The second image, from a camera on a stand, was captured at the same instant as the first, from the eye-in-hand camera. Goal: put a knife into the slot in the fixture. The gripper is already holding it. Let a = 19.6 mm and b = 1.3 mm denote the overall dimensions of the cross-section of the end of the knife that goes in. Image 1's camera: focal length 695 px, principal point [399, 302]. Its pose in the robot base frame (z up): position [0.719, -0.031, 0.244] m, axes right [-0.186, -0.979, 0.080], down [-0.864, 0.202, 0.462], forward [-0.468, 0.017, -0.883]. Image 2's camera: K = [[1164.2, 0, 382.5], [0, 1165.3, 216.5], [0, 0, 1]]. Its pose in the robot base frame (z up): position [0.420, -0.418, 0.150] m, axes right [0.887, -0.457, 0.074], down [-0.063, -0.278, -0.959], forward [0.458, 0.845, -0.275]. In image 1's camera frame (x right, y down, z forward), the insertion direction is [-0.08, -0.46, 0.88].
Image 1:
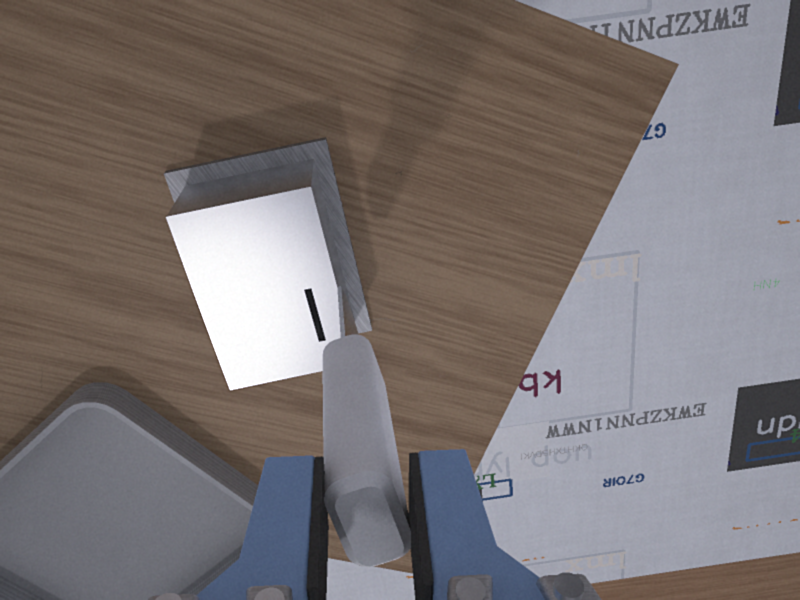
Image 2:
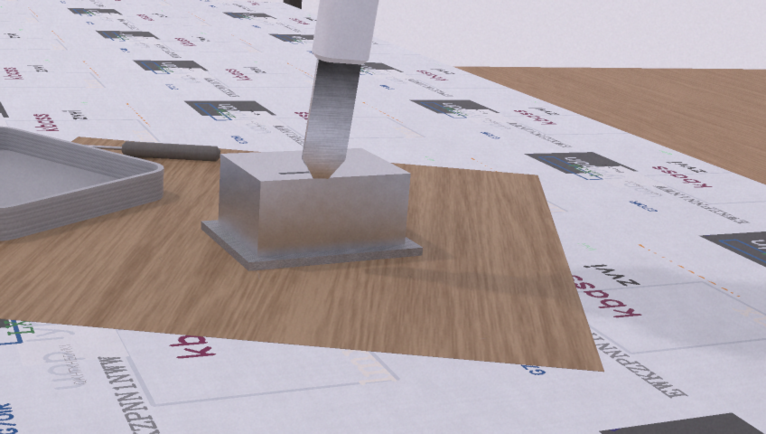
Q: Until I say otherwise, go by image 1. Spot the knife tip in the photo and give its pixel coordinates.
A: [347, 303]

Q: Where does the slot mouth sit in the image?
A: [315, 315]

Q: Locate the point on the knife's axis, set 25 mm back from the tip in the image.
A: [350, 334]

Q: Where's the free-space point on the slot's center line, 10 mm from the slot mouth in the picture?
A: [314, 330]

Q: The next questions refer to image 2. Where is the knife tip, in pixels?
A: [320, 178]

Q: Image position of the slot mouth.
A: [303, 172]

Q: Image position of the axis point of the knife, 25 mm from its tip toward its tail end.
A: [330, 117]

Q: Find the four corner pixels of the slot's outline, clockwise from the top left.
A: [278, 172], [325, 170], [328, 172], [280, 174]

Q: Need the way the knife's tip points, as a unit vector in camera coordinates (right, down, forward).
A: [-0.17, 0.95, 0.27]

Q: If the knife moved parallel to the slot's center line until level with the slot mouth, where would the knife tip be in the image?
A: [320, 179]

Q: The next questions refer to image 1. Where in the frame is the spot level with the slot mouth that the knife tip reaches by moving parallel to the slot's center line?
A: [347, 302]

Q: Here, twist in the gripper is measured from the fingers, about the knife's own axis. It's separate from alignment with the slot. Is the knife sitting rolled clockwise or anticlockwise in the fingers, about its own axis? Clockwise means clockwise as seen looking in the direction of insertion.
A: anticlockwise

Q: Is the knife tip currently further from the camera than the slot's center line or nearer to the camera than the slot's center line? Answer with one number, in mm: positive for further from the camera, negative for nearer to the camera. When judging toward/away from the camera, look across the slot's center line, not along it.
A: -5.1

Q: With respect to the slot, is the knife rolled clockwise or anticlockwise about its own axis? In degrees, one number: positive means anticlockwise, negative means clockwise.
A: 5

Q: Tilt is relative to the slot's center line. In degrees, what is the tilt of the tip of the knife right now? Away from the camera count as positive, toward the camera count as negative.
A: +5°

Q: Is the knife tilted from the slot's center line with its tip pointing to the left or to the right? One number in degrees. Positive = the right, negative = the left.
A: -1
